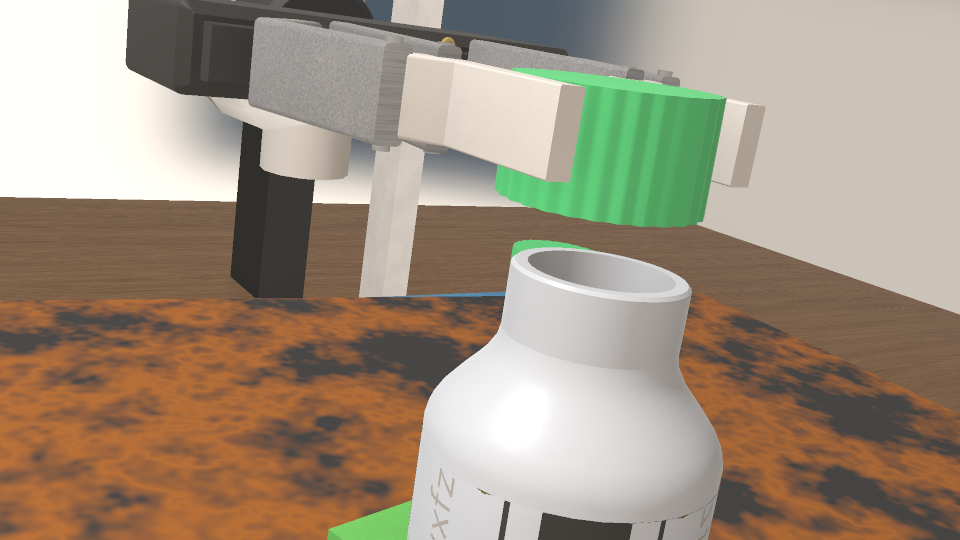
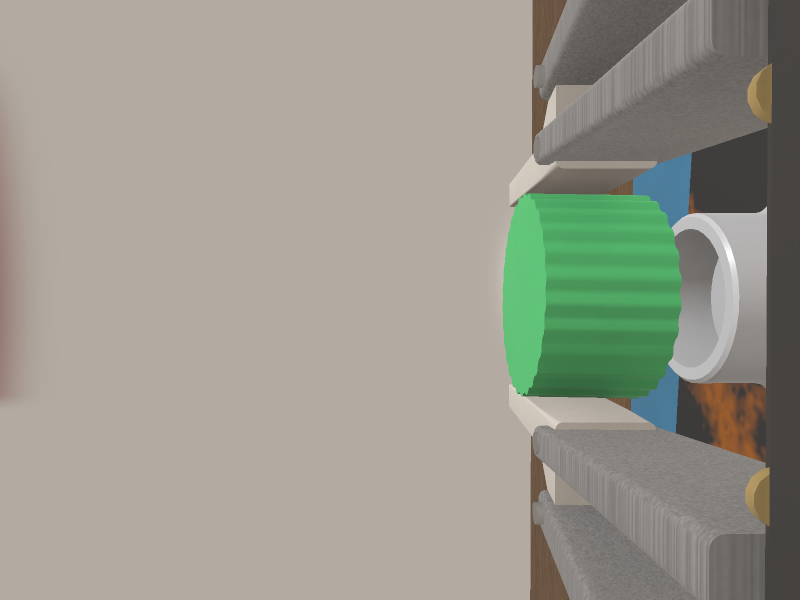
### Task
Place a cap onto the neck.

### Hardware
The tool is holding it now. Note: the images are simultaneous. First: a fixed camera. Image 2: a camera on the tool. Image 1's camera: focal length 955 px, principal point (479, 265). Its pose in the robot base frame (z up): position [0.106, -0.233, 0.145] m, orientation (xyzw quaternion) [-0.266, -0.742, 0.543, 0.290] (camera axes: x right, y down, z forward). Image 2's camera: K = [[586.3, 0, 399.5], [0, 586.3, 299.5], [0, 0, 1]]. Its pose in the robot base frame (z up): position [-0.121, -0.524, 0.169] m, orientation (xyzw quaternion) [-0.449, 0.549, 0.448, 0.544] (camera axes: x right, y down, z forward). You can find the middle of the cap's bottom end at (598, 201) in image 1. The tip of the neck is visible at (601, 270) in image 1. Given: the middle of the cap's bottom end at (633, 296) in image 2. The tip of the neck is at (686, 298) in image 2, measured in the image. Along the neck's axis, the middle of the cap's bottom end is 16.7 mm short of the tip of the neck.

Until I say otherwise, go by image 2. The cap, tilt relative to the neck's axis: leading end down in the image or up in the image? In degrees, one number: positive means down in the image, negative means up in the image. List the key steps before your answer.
Leading end at (633, 296)
20 mm back along its center line: (557, 295)
If it were straight, that would be at (557, 297)
The difference has a component of 1.6 px up in the image
At about 3.78 px/mm, that's 1.6 / 3.78 = 0.4 mm
Its tail end leans asin(0.4 / 20) = 1° that way, so its leading end points down in the image
Answer: 1
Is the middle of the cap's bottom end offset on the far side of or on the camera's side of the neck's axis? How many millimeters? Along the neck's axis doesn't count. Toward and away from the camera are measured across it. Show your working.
Image 2: leading end at (633, 296), neck at (686, 298)
Image 1: leading end at (598, 201), neck at (601, 270)
Let g be the gap along the axis, d the offset away from image 2's camera, and s the offset downward in image 2
s ≈ -0.4 mm
In image 2 it looks 12.7 mm out along the axis: 0.9 g + 0.45 d = 12.7
In image 1 it looks -3.8 mm across the axis (right is positive): 0.69 d + 0.72 s = -3.8
Solving: g = 16.7 mm, d = -5.1 mm
Answer: 5.1 mm to the camera's side
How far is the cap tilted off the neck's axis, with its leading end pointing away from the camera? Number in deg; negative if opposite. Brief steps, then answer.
If it were straight, the cap would be seen about 68° from end-on
It's seen about 68° from end-on
Its tail end leans 68 - 68 = 0°
Answer: 0
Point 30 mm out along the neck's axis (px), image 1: (622, 153)
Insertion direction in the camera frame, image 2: [1.00, 0.00, 0.01]
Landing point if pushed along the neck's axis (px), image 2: (696, 296)
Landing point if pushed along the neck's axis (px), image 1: (587, 264)
